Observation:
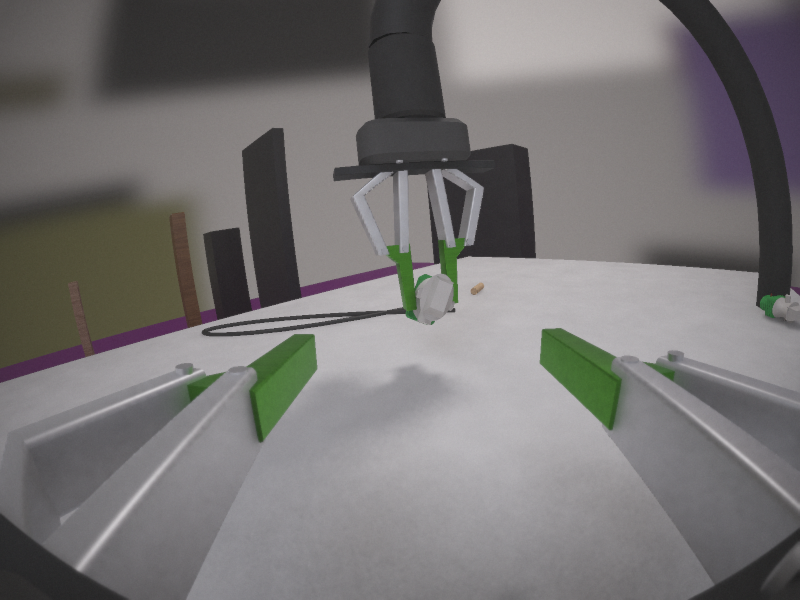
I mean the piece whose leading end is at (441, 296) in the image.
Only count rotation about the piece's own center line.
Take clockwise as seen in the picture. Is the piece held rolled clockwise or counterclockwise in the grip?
Clockwise
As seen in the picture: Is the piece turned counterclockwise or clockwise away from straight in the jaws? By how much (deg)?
29 deg clockwise
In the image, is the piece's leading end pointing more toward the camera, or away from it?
Toward
